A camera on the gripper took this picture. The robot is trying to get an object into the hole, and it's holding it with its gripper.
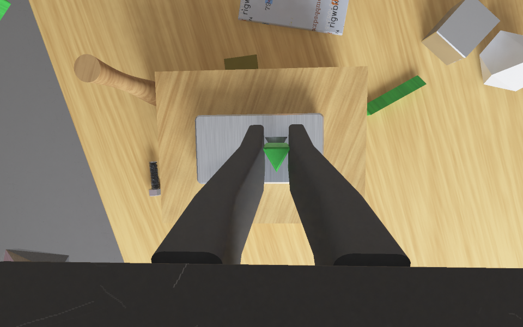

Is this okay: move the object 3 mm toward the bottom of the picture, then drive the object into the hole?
Not yet. That move goes the wrong way. Move the object 3 mm toward the top of the picture. Then guide it straight in.

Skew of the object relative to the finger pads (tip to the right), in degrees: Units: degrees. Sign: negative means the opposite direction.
0
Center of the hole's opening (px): (276,143)
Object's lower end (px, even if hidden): (276,148)
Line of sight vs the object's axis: 3 degrees
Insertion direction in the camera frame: [0.05, -0.10, 0.99]
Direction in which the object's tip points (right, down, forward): [0.06, -0.11, 0.99]

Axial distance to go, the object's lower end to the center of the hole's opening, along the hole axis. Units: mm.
Hard to tell from nearly end-on: roughly 6 to 23 mm. A look from the side would help.
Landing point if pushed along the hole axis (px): (276,147)
